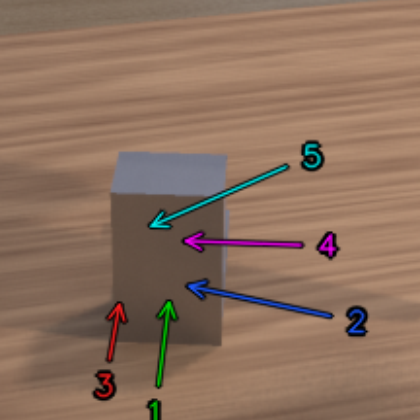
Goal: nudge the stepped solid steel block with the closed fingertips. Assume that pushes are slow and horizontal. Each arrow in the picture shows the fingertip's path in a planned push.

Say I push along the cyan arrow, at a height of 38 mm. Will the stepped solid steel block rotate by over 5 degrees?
Yes.
